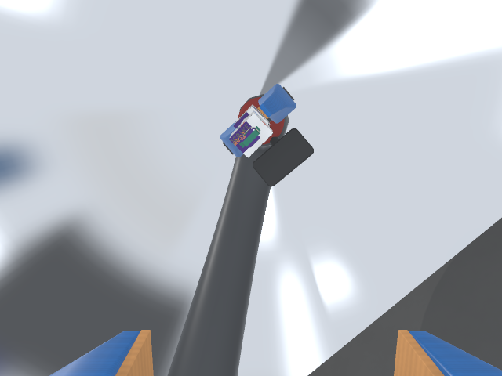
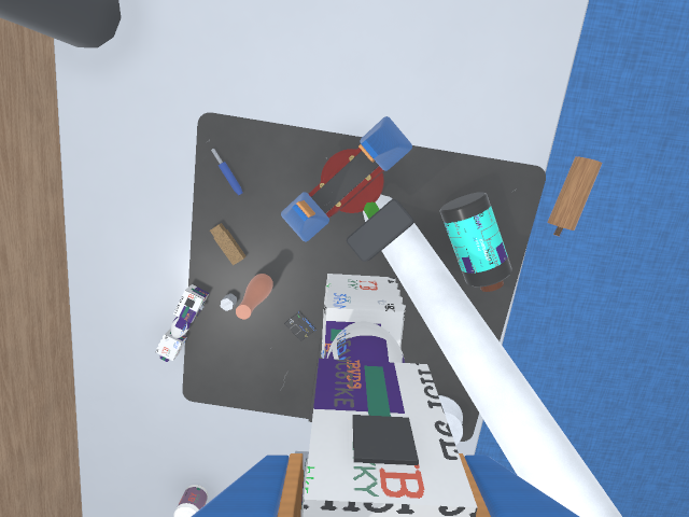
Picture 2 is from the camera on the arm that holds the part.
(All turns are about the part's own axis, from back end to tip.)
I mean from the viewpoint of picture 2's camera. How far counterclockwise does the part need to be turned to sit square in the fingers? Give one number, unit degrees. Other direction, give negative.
+3
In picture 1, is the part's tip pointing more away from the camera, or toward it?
toward
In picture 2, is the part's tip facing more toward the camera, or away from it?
away
